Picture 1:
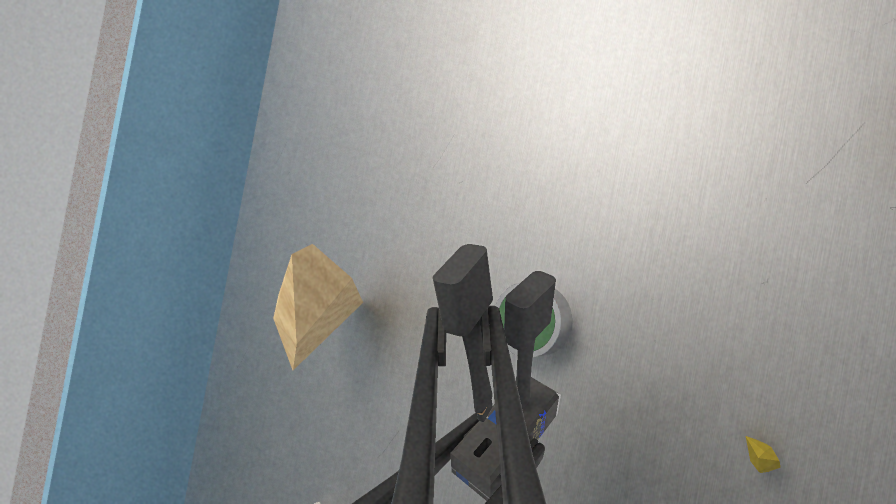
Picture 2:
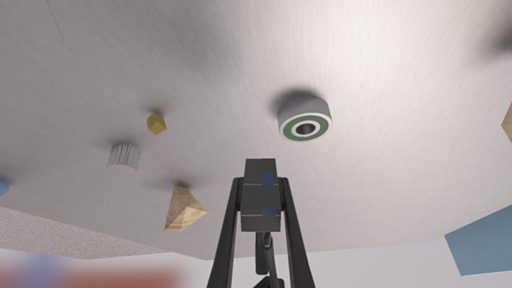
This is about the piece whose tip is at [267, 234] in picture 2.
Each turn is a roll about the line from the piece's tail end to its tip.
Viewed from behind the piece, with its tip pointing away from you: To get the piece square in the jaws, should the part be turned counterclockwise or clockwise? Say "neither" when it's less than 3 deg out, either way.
counterclockwise
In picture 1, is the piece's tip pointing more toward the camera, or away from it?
away
